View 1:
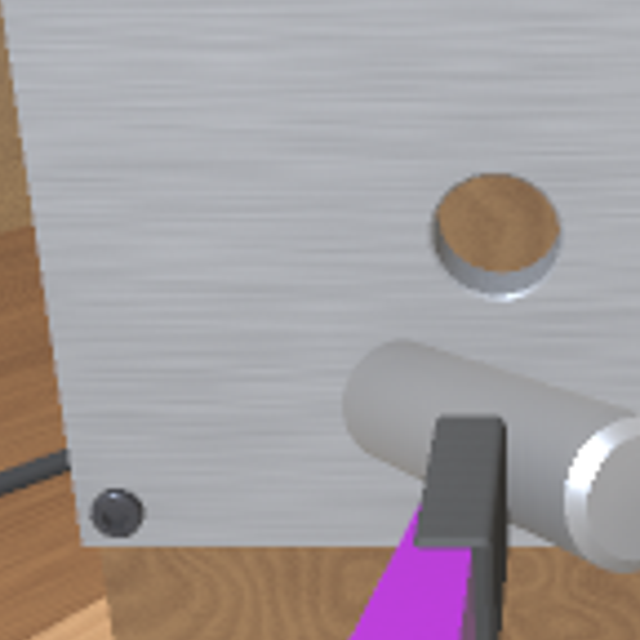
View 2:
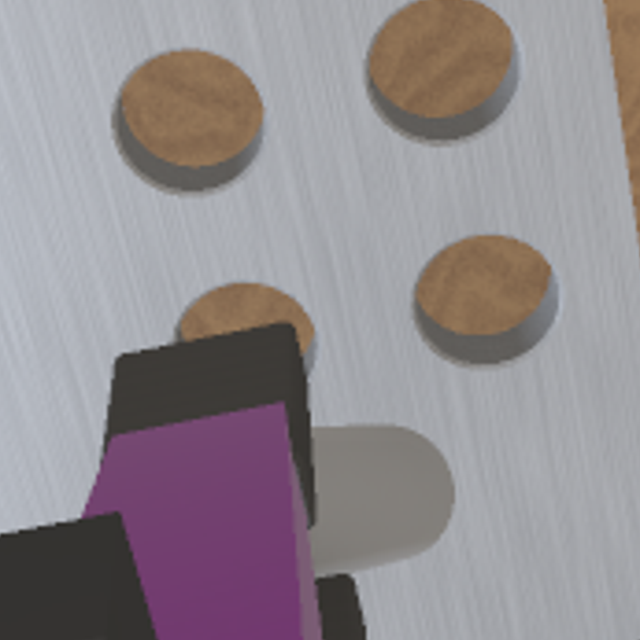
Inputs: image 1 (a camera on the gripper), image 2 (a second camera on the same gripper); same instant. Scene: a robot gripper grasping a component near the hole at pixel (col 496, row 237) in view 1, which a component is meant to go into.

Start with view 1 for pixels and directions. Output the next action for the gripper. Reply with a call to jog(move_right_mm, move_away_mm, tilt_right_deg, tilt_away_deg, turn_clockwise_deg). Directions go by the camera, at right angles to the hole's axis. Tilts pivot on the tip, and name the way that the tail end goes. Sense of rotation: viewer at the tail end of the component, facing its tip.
jog(7.8, -15.3, -26, 22, 0)
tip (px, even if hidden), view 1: [395, 399]
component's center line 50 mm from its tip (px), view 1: [614, 486]
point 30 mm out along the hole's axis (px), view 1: [480, 337]
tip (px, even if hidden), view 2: [391, 492]
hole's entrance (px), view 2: [246, 348]
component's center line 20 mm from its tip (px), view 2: [331, 500]
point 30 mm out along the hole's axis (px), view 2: [241, 483]
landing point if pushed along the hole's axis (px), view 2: [383, 413]
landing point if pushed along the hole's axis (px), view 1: [411, 336]

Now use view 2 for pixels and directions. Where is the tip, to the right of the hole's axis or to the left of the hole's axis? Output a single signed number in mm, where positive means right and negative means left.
+14.9

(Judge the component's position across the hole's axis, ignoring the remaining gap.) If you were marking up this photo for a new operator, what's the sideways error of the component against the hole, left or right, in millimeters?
Right, 14.9 mm
